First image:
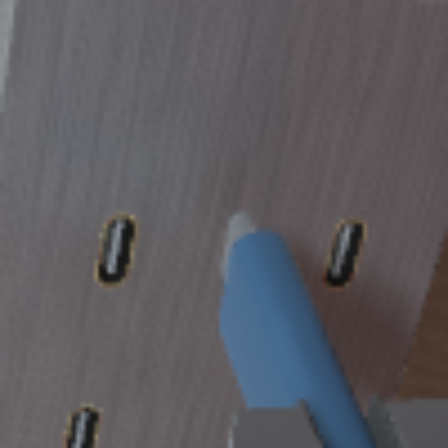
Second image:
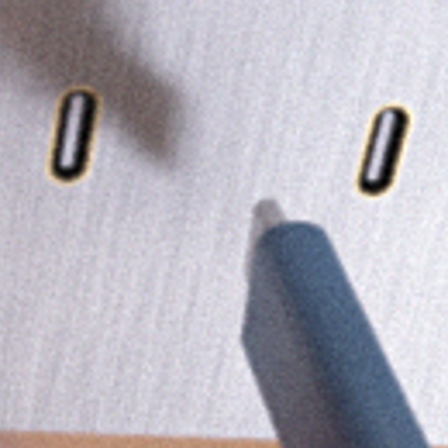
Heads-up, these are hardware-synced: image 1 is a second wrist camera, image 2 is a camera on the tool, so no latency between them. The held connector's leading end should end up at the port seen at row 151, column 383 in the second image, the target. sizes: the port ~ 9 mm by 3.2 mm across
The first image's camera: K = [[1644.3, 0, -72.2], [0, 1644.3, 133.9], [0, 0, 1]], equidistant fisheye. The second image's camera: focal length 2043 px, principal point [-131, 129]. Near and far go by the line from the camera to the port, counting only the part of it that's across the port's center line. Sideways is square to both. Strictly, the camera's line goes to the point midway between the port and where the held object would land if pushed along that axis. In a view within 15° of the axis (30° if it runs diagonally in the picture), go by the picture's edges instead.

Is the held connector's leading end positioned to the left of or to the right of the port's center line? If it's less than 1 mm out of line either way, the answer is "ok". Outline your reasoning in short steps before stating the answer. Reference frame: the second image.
Tip at [261, 238], port at [383, 151]
Gap along the axis ≈ 6.1 mm
Pushed straight in, it lands at [245, 197]
Its miss has a component of 144.7 px to the left
Scale that way ≈ 12.05 px/mm
Offset = 144.7 / 12.05 = 12.0 mm
Answer: left
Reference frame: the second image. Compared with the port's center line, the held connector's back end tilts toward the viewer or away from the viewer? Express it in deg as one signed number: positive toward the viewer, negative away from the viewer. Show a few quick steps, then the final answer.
If it were straight, the held connector would be seen about 37° from end-on
It's seen about 37° from end-on
Its back end leans 37 - 37 = 0°
Answer: 0
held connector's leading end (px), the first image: [235, 244]
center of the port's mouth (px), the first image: [116, 251]
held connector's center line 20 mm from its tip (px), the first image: [283, 363]
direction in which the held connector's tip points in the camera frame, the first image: [-0.08, -0.51, 0.85]
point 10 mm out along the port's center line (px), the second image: [417, 218]
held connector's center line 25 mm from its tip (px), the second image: [345, 433]
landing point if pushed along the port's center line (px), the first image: [221, 212]
